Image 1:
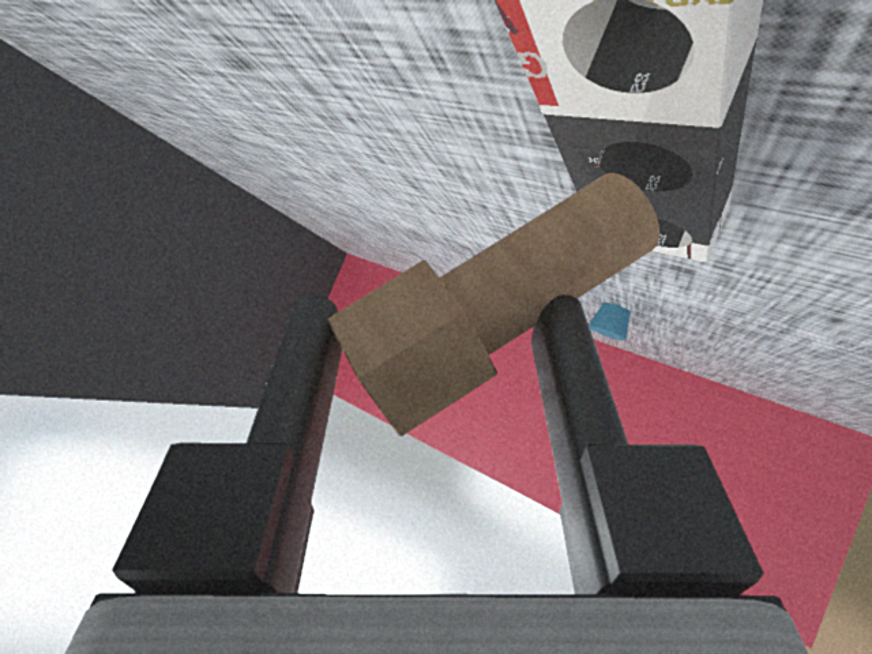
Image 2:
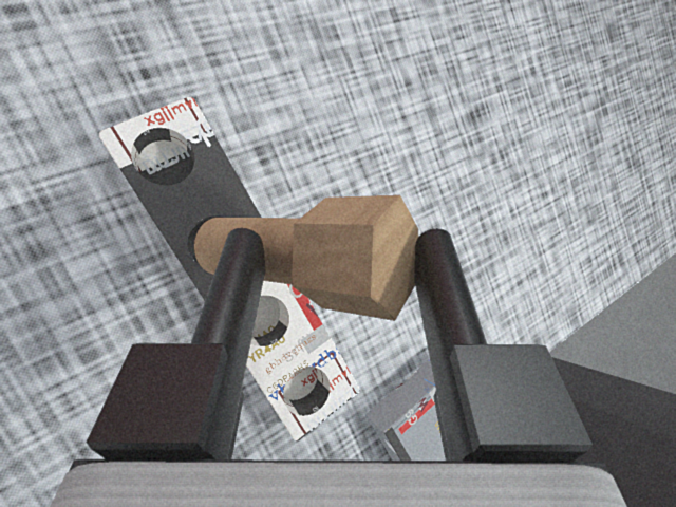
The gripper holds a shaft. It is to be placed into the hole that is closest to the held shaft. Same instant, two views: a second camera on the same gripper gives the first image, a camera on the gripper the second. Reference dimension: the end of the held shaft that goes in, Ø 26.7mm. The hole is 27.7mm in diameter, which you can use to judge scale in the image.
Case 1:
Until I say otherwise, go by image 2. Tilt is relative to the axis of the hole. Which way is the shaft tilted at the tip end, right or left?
Left
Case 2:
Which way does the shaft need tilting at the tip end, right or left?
Right
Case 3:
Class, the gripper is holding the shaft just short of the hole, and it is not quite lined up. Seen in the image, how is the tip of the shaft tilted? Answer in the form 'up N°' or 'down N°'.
up 3°
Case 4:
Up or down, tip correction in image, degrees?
Down 3°
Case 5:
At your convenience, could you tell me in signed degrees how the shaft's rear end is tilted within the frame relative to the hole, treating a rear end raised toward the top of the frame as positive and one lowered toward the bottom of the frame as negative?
-3°
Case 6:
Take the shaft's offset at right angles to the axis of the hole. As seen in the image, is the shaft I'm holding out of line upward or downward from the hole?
downward
